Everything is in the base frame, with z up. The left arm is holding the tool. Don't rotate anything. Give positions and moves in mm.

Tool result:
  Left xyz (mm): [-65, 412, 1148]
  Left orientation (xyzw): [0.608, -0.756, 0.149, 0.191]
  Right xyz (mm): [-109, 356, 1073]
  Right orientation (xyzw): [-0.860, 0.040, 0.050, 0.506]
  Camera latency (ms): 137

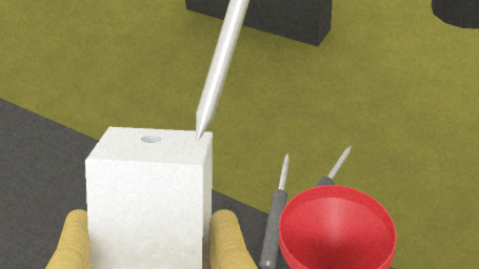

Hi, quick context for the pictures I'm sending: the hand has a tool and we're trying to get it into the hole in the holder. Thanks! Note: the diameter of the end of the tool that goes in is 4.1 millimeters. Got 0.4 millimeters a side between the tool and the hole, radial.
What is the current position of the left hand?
[-65, 412, 1148]
